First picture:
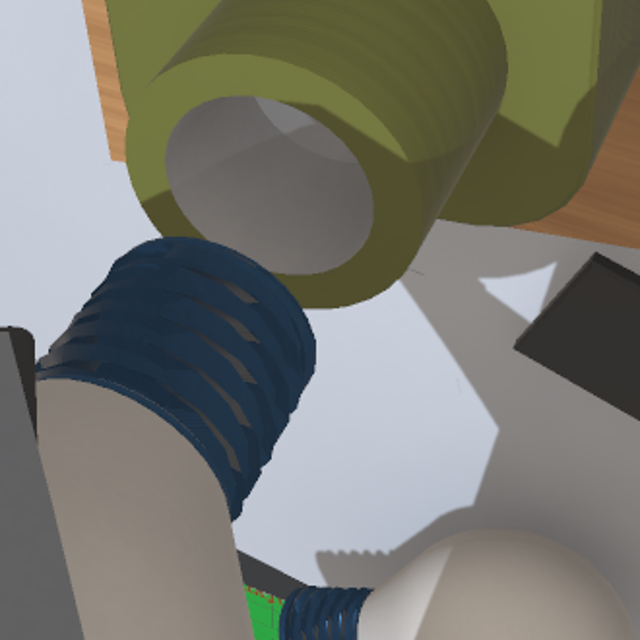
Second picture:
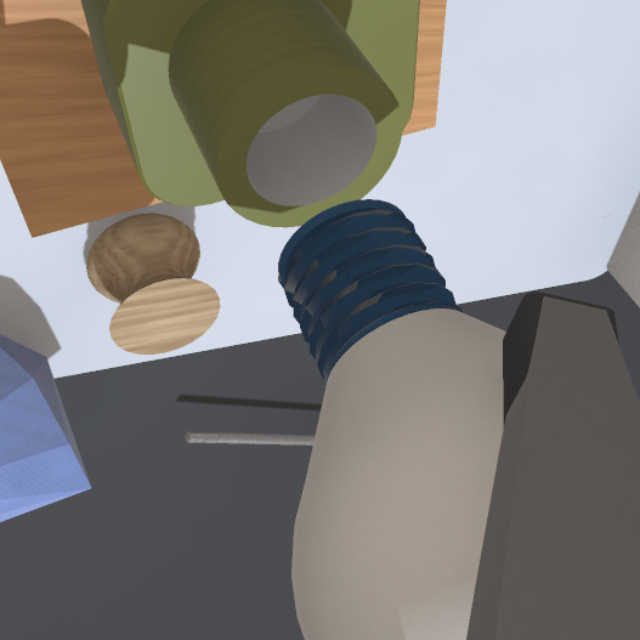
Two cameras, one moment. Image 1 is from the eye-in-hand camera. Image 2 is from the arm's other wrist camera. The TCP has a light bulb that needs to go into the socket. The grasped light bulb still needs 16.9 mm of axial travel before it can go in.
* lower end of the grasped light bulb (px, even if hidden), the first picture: [210, 322]
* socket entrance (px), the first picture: [264, 188]
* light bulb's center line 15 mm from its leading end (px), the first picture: [121, 458]
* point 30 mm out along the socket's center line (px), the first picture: [91, 433]
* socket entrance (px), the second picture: [313, 152]
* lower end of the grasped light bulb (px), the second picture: [343, 248]
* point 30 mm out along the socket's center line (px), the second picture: [416, 318]
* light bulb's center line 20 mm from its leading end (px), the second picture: [414, 384]
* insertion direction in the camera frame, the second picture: [-0.46, -0.66, 0.59]
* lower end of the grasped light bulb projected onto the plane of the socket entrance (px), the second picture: [292, 160]
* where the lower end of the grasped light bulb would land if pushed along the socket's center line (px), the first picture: [299, 192]
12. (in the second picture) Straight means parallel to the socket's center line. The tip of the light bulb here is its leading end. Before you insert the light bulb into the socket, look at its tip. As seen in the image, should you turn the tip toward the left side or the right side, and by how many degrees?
The left side, 3 degrees
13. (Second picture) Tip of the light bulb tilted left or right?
Right
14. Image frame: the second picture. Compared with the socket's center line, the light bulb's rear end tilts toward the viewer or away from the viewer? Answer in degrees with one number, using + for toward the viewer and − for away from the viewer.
-1
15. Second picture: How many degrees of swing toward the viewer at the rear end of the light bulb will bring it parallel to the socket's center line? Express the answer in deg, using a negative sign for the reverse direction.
1
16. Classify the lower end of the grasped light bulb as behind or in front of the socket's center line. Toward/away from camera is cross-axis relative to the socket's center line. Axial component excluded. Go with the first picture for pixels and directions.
in front
